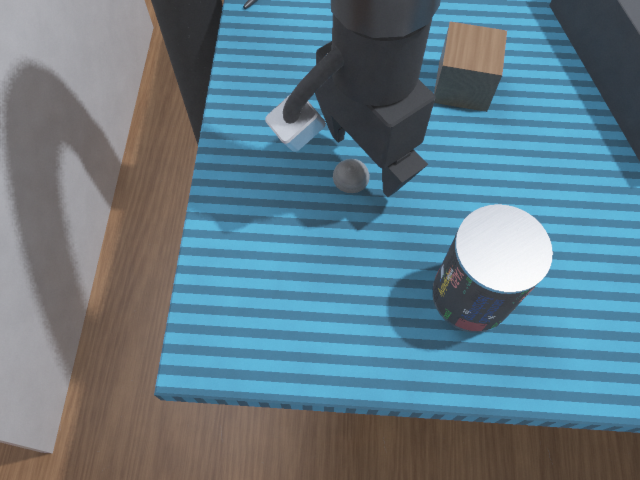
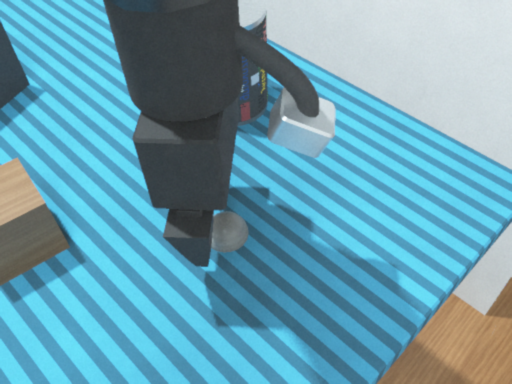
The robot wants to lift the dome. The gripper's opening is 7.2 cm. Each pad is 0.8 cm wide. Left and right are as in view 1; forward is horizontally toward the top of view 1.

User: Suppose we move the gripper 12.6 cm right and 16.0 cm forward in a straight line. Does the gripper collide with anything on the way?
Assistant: Yes
